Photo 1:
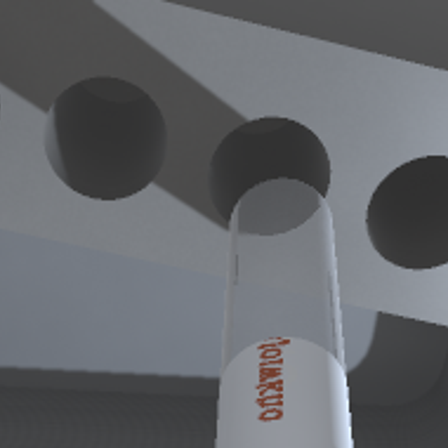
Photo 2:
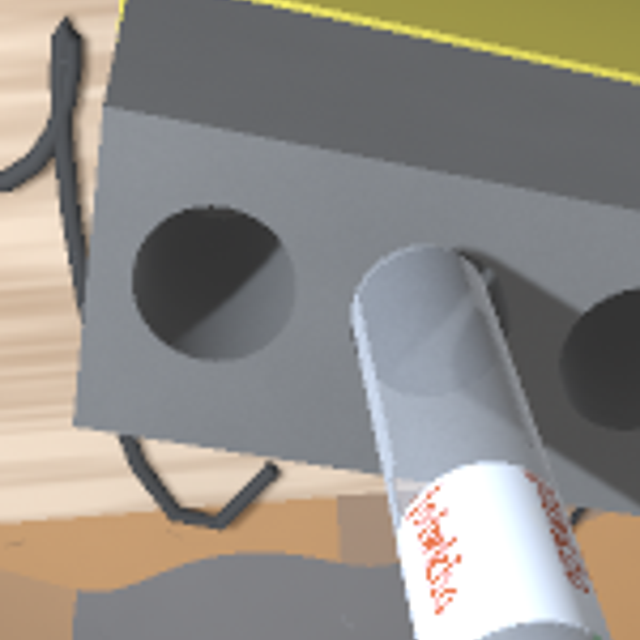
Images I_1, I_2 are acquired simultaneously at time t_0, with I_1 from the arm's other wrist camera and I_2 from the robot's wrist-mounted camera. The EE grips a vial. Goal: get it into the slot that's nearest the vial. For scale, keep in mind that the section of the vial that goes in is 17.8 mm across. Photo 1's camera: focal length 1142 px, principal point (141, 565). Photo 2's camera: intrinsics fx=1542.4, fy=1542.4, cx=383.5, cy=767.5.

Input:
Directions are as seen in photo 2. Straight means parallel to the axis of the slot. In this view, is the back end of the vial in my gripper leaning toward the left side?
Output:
No

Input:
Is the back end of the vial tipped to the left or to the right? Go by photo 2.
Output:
right

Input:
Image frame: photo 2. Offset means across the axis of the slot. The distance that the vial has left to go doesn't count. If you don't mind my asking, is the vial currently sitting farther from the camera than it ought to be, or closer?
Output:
closer

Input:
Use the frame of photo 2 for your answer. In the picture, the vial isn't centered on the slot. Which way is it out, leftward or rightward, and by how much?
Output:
Leftward, 1 mm

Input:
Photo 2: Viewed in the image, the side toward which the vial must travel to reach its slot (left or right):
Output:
Right

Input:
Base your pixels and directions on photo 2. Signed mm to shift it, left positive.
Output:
-1 mm
